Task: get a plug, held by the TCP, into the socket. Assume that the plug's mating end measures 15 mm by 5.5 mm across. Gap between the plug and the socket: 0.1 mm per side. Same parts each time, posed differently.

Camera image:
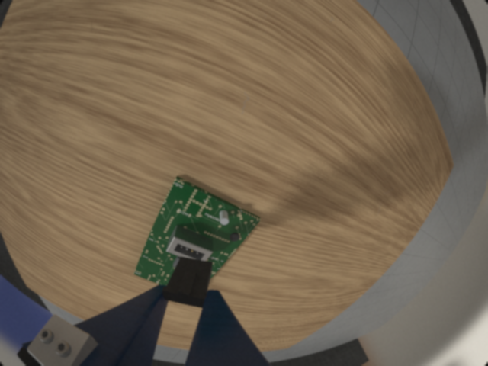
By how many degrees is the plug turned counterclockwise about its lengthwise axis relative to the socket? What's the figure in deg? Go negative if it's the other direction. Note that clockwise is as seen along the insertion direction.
+25.4
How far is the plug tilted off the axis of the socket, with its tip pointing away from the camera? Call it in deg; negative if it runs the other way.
+7.9
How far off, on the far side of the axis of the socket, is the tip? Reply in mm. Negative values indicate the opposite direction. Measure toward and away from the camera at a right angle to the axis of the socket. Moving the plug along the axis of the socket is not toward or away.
-3.1
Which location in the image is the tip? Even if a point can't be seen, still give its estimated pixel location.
[196, 263]
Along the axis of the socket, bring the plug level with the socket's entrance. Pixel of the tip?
[197, 249]
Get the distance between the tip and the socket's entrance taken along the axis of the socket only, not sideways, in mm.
9.7 mm

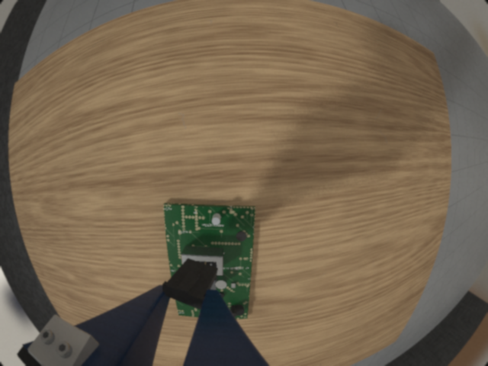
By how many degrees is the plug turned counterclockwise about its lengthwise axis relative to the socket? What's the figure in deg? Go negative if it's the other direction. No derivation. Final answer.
-10.5
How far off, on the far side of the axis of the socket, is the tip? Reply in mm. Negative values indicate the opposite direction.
-4.7
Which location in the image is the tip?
[202, 267]
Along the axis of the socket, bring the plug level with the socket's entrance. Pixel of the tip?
[204, 258]
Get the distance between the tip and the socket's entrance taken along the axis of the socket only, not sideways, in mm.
8.2 mm
